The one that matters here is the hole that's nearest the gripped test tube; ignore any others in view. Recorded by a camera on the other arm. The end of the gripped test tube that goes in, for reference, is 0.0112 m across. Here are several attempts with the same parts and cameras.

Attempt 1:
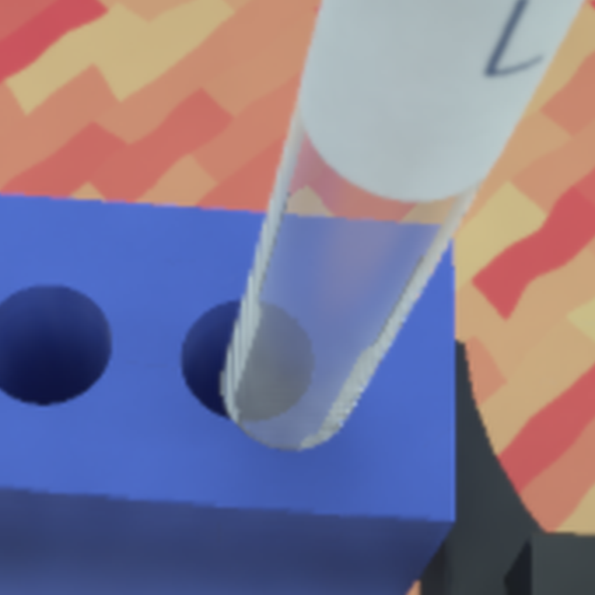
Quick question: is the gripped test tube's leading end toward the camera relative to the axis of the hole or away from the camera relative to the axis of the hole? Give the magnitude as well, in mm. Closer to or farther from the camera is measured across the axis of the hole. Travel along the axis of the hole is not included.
toward, 4 mm
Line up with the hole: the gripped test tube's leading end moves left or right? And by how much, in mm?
left, 4 mm
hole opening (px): (247, 359)
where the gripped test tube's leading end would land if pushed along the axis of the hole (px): (282, 410)
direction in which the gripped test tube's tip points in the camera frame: [-0.04, 0.43, 0.90]

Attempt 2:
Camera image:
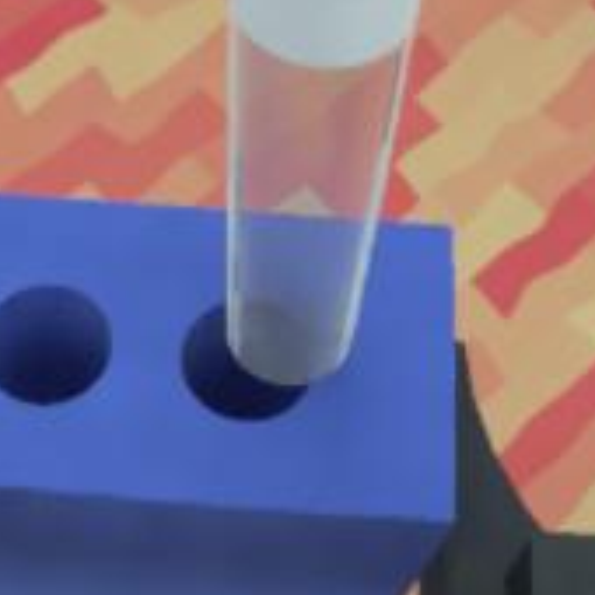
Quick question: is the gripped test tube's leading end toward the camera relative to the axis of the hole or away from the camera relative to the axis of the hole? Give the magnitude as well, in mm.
away, 3 mm
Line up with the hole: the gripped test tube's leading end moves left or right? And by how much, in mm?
left, 3 mm
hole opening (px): (247, 359)
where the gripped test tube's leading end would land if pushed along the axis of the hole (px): (288, 338)
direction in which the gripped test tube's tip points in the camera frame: [0.05, 0.50, 0.87]

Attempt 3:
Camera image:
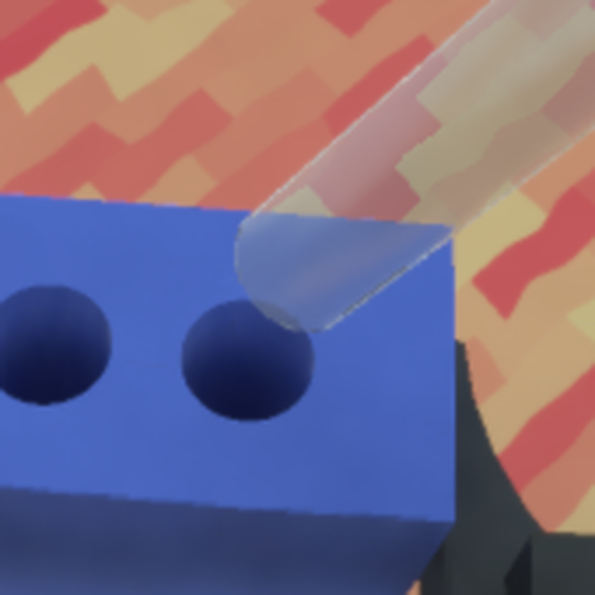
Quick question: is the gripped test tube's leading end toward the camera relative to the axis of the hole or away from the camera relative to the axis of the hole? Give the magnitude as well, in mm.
away, 2 mm
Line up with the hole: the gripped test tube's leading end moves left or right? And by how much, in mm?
left, 2 mm
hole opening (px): (247, 359)
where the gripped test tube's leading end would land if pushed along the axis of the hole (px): (275, 337)
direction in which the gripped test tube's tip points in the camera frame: [-0.52, 0.50, 0.70]

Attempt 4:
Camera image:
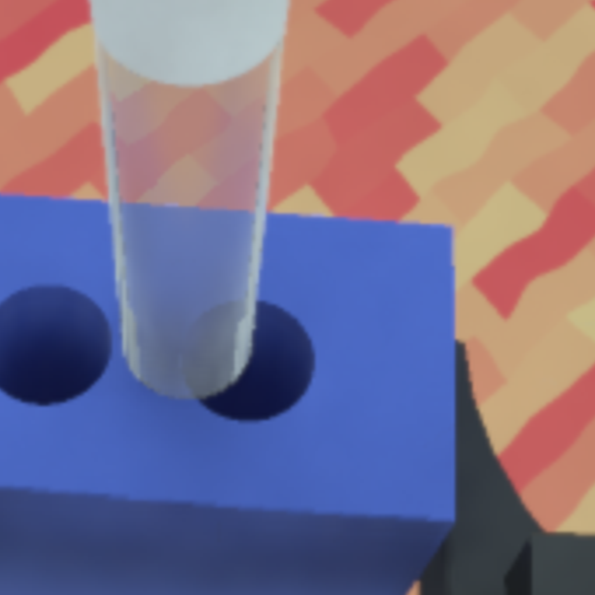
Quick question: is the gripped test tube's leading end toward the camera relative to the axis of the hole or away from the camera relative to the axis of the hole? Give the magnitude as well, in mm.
0 mm
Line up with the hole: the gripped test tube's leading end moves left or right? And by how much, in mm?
right, 5 mm
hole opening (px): (247, 359)
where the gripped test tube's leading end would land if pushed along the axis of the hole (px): (186, 355)
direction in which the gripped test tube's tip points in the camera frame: [0.03, 0.49, 0.87]

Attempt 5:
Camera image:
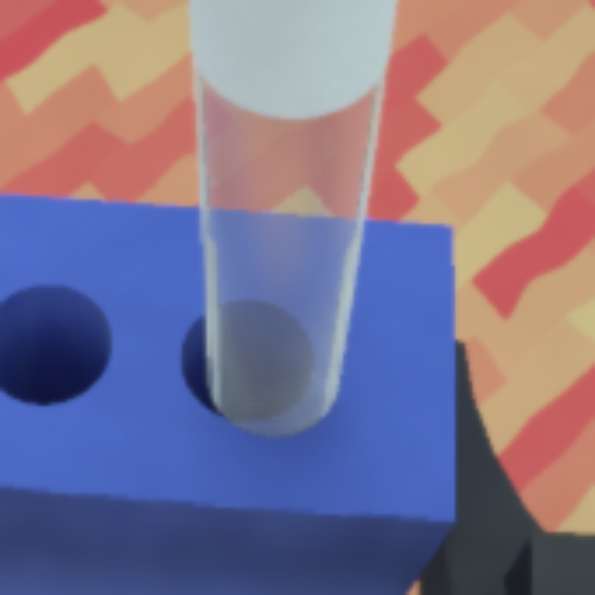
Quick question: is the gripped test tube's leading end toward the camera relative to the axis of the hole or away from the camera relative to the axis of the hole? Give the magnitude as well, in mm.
toward, 3 mm
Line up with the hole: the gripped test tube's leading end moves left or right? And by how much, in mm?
left, 2 mm
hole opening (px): (247, 359)
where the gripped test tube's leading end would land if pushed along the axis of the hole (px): (271, 392)
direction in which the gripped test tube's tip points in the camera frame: [0.06, 0.52, 0.85]

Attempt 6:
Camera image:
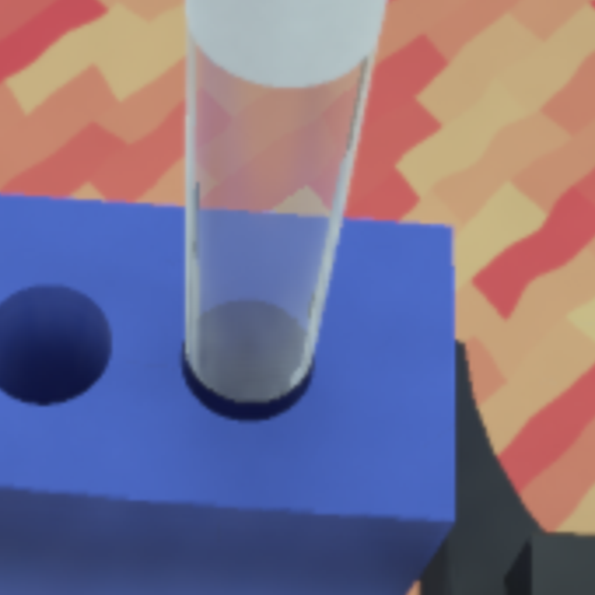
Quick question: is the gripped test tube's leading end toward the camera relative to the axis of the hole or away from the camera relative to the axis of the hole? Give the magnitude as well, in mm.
0 mm
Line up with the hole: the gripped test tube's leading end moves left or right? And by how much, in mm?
0 mm
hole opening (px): (247, 359)
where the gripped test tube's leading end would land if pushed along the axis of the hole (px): (247, 359)
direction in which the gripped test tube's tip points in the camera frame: [0.03, 0.49, 0.87]
